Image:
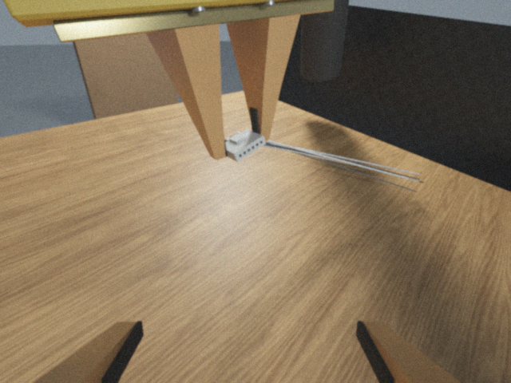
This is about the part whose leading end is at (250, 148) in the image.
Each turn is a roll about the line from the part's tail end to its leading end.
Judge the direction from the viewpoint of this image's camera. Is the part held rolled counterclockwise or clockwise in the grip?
Counterclockwise
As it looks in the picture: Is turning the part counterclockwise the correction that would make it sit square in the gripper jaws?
No
